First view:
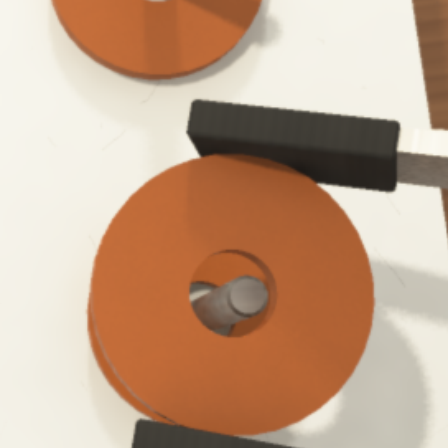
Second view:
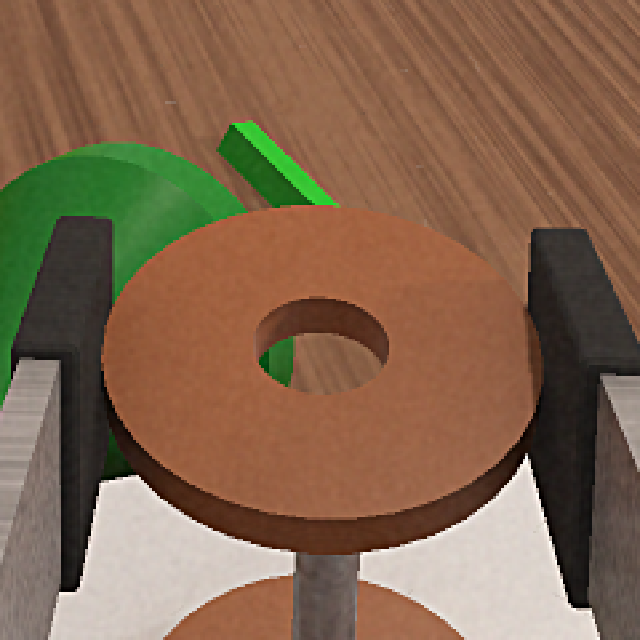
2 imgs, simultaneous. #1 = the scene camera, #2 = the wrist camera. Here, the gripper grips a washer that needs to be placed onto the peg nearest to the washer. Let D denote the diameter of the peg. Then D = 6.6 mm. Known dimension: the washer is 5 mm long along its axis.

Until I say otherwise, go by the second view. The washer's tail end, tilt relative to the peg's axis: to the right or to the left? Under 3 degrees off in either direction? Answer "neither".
neither
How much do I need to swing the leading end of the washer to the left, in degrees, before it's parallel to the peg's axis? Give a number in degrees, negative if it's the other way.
1
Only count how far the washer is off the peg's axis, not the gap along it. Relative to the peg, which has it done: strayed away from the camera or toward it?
away
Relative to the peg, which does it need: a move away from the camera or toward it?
toward
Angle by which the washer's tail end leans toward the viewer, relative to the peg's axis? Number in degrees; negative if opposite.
0
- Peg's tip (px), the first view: (247, 296)
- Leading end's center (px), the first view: (227, 295)
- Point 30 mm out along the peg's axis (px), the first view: (294, 275)
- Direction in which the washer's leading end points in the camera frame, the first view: [0.00, 0.13, 0.99]
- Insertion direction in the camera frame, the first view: [0.00, 0.14, 0.99]
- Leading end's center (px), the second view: (320, 380)
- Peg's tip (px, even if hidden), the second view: (331, 449)
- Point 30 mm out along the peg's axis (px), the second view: (341, 199)
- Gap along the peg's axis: 4.9 mm
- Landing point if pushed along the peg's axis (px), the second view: (318, 417)
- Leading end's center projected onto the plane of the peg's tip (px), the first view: (221, 298)
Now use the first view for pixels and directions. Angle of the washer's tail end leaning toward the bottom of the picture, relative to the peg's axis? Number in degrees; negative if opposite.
1
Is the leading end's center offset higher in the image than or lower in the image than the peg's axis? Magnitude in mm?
Lower, 0.4 mm
